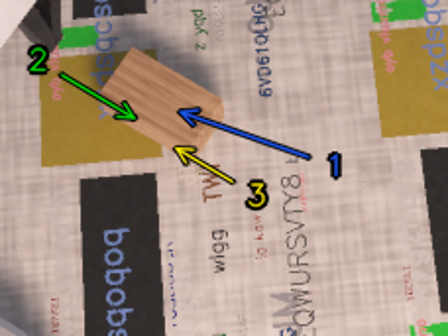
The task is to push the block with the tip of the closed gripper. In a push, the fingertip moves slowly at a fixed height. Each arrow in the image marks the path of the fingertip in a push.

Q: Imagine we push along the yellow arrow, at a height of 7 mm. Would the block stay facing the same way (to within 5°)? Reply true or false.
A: false
